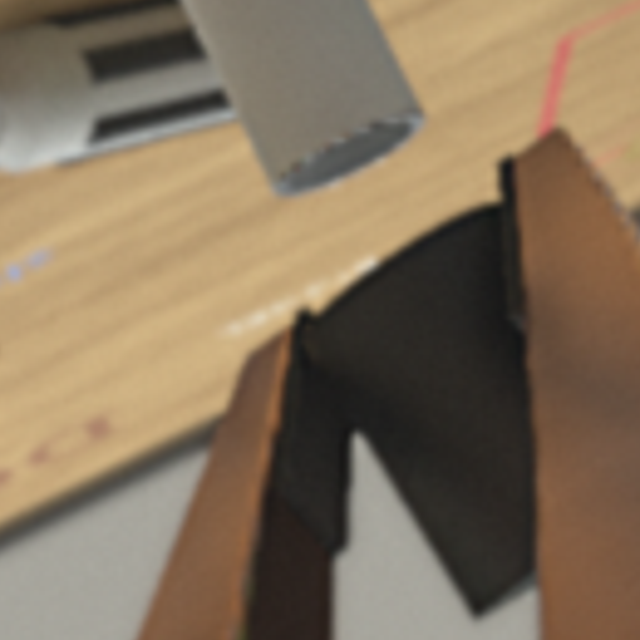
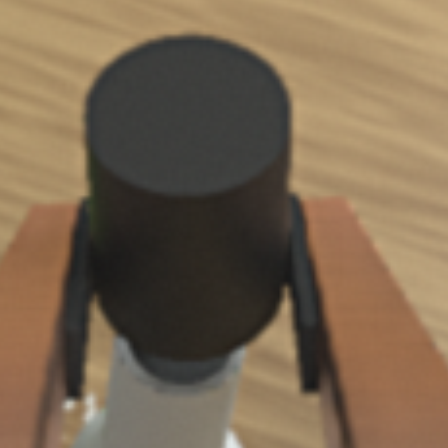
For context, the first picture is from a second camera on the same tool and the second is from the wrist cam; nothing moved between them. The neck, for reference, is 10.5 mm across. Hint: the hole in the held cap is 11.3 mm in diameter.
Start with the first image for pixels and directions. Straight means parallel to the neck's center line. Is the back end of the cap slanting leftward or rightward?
It slants rightward.

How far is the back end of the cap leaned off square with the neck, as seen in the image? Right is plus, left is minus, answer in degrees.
7°
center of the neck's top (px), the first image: (351, 156)
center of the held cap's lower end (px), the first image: (404, 269)
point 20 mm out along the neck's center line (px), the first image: (497, 459)
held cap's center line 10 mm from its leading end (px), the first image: (495, 412)
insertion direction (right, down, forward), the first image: [-0.45, -0.82, 0.37]
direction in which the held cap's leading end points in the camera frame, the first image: [-0.55, -0.76, 0.34]
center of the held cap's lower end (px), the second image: (190, 280)
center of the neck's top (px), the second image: (180, 336)
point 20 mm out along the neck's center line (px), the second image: (207, 177)
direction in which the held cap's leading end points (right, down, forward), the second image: [-0.01, 0.78, 0.62]
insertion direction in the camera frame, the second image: [-0.12, 0.76, 0.64]
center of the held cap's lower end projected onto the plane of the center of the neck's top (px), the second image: (180, 338)
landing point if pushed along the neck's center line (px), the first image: (350, 156)

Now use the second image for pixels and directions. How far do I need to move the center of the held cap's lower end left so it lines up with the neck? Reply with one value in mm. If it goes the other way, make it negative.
0.0
